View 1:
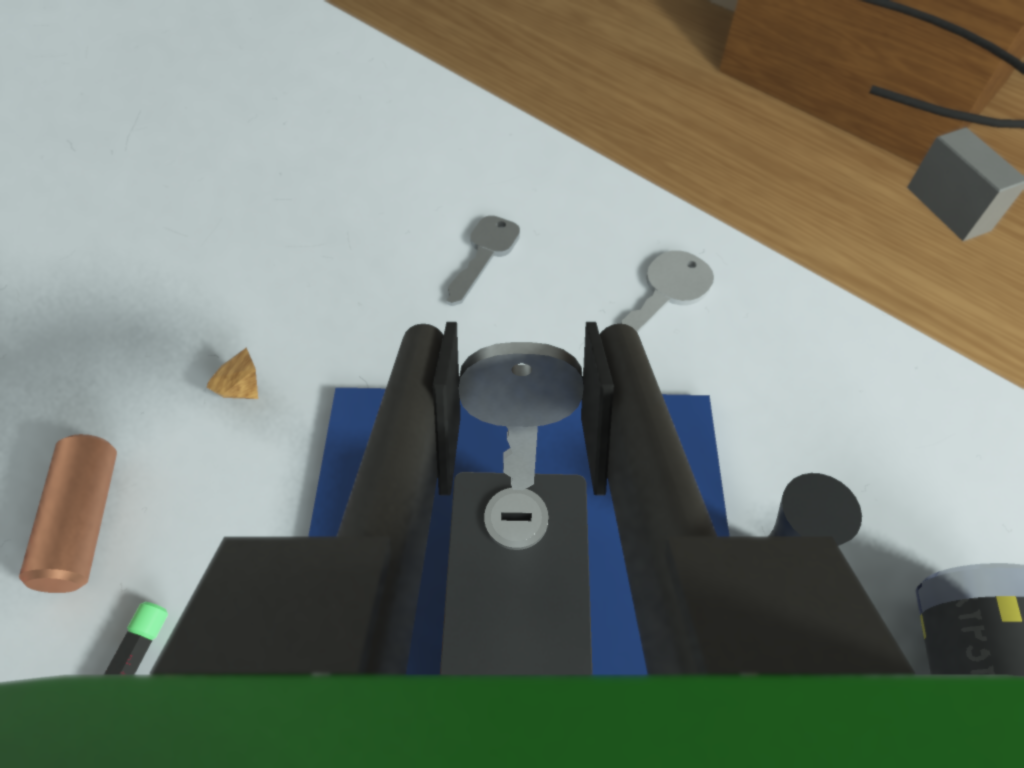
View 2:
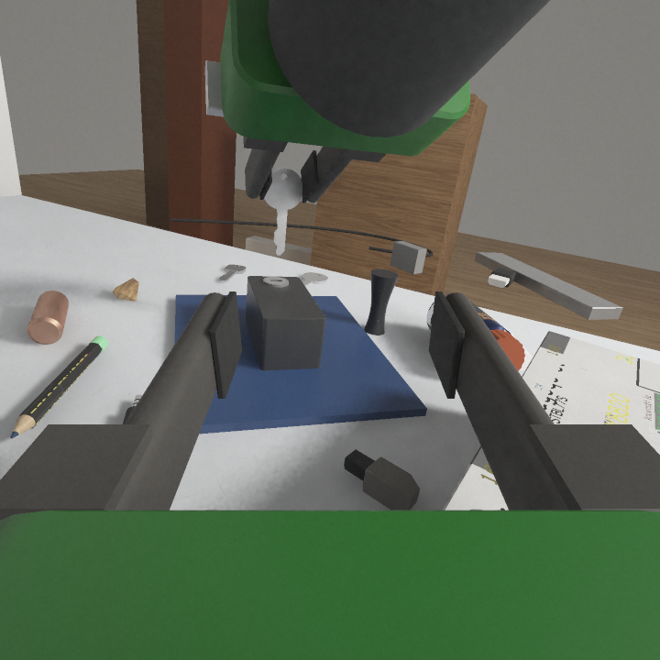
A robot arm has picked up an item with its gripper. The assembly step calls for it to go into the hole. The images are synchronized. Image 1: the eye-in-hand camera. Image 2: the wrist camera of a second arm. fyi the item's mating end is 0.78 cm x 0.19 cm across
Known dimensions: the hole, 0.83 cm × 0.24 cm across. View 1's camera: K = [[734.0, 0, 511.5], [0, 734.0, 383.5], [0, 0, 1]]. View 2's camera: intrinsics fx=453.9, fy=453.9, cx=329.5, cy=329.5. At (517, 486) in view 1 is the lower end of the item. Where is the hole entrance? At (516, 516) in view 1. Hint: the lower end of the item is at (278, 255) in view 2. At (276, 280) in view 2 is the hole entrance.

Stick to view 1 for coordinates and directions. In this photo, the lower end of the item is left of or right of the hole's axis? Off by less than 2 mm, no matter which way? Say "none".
none

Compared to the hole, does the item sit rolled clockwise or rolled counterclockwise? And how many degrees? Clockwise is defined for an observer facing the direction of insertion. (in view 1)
1° counterclockwise

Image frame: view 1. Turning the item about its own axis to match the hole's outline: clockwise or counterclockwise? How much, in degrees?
1° clockwise

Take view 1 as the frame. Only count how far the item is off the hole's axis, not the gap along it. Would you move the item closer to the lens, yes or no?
Yes

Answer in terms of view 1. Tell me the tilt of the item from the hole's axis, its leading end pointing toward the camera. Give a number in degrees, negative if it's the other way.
+4
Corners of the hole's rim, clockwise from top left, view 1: (501, 512), (531, 512), (531, 521), (500, 520)
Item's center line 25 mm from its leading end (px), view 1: (519, 432)
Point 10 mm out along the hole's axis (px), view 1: (516, 501)
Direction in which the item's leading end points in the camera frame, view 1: [-0.01, 0.60, 0.80]
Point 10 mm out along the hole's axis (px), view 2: (277, 266)
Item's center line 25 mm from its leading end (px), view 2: (280, 216)
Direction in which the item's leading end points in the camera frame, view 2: [-0.11, 0.93, 0.35]
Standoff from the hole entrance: 17.6 mm
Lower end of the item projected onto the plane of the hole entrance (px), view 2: (276, 280)
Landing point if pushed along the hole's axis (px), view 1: (517, 514)
